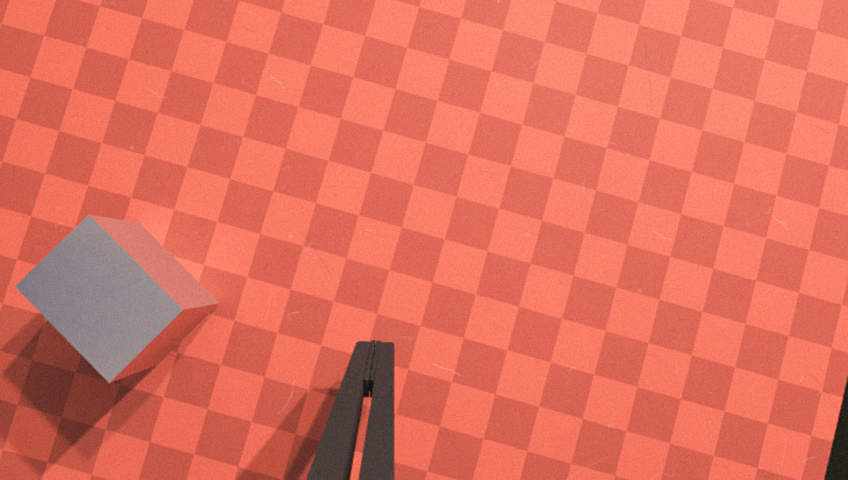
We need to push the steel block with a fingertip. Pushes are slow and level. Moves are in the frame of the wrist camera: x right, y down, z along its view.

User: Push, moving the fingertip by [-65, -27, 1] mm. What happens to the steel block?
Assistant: It slides, and turns counterclockwise by about 30° (seen from above).

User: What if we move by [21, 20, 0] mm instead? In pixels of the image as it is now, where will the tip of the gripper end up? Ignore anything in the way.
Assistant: [457, 423]

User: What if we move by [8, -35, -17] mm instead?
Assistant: [402, 211]
